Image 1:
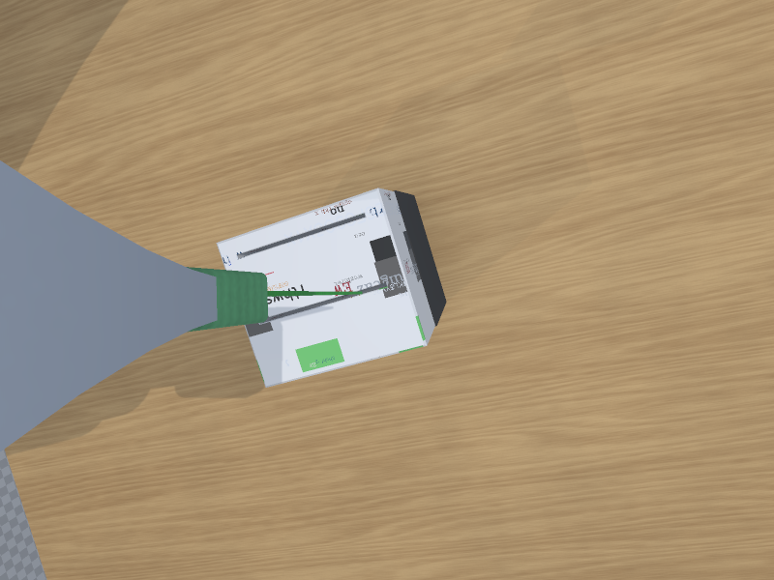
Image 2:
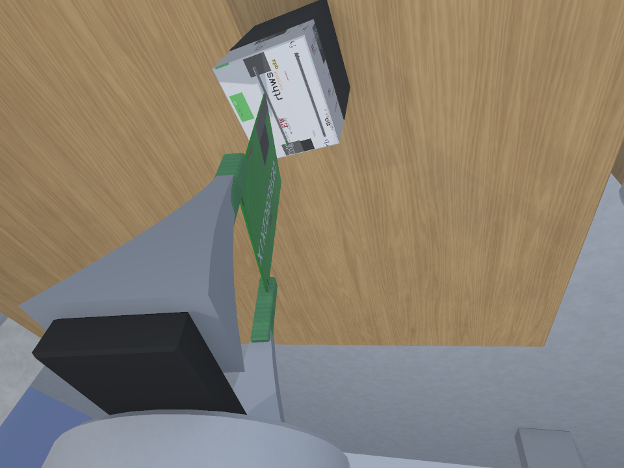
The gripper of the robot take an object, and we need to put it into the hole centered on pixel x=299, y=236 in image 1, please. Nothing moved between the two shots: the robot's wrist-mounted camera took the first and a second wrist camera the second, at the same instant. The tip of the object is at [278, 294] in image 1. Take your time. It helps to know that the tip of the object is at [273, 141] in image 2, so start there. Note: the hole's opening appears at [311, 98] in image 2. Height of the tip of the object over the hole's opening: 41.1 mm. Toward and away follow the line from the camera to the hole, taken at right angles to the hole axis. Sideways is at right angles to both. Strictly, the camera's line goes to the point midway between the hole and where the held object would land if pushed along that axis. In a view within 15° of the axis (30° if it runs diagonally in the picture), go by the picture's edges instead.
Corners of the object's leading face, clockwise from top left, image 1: [204, 295], [357, 291], [358, 294], [204, 298]
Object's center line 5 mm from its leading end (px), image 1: [270, 295]
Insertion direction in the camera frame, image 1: [0.18, -0.15, 0.97]
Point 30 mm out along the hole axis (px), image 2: [303, 120]
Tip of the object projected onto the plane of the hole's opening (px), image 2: [287, 109]
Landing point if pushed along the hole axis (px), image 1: [319, 278]
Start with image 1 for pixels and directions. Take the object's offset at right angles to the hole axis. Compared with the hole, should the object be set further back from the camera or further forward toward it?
Further back
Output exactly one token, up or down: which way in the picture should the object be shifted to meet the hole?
up
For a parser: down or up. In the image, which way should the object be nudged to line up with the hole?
up
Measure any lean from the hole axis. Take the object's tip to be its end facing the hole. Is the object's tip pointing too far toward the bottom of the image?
Yes
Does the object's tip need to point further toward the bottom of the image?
No
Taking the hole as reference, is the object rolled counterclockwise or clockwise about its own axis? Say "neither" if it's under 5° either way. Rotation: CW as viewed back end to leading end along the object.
Clockwise
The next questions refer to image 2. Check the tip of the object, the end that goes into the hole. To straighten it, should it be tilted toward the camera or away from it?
Toward the camera
